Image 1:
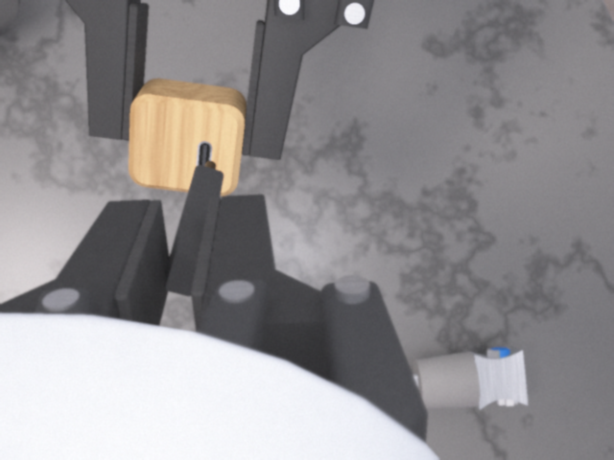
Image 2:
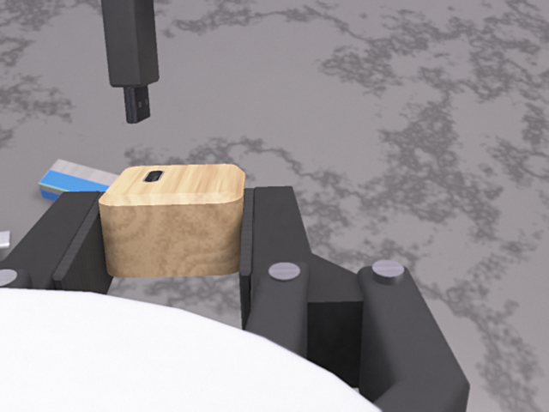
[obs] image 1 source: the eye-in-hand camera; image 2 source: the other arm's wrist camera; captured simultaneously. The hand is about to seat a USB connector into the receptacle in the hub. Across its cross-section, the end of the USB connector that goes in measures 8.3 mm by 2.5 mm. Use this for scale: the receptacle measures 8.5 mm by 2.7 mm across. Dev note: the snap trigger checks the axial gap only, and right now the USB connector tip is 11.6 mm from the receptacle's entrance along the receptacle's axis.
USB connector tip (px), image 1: x=207, y=176
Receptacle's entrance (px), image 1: x=204, y=159
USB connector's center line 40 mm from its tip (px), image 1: x=186, y=266
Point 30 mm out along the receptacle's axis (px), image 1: x=190, y=213
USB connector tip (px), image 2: x=138, y=120
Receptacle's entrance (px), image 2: x=153, y=176
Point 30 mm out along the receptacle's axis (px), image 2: x=140, y=21
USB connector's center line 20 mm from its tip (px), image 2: x=129, y=13
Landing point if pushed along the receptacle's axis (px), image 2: x=144, y=177
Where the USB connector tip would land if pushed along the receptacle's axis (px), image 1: x=211, y=157

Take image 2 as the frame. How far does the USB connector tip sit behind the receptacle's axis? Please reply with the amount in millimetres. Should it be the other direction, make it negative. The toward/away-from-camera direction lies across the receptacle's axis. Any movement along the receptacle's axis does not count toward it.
-0.2

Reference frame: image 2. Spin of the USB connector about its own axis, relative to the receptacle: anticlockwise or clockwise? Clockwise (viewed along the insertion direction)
Clockwise

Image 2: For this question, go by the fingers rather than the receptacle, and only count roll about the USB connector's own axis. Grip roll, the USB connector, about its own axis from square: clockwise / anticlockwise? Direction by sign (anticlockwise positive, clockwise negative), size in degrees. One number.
-20

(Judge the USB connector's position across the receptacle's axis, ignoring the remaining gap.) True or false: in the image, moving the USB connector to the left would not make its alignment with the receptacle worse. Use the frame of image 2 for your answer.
False

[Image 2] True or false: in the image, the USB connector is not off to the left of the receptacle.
False
